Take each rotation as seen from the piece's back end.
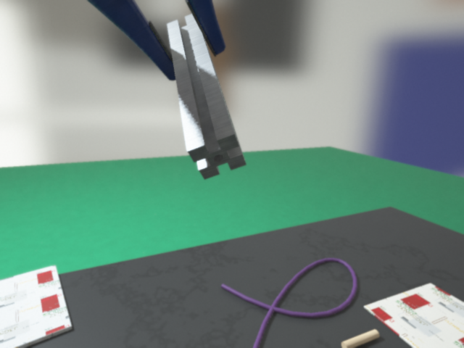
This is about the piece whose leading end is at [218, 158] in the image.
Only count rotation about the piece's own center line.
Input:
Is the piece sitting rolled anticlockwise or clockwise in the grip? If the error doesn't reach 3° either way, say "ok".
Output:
Anticlockwise
